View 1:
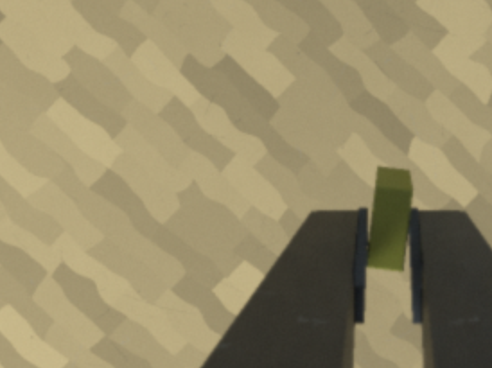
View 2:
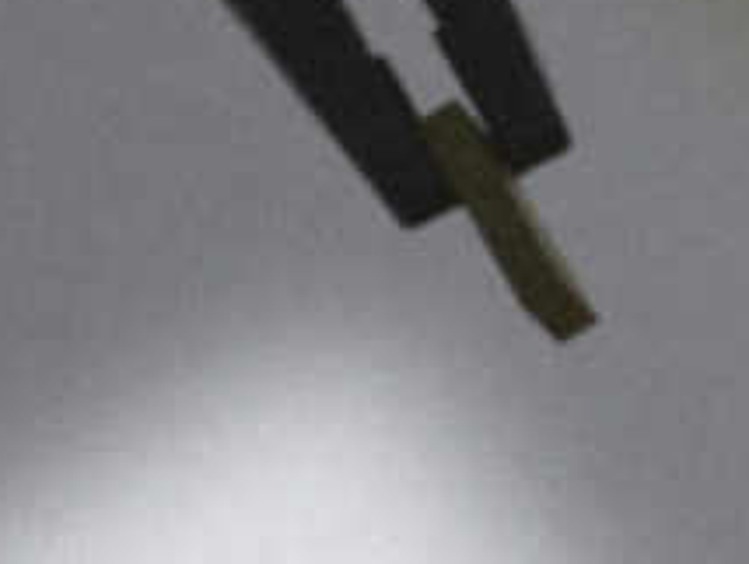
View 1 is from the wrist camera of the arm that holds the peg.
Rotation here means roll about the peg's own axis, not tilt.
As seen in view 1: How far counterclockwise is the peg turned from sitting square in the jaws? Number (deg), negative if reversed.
-7
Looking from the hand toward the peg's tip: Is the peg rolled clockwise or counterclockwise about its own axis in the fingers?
clockwise
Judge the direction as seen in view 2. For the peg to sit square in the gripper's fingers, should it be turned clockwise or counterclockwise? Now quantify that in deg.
clockwise, 7 deg
